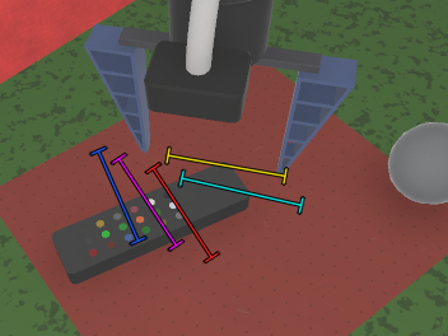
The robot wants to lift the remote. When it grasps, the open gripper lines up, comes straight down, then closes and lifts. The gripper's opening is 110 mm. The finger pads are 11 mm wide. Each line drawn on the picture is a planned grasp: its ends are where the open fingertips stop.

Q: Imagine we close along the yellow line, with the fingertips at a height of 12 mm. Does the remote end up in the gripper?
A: No.
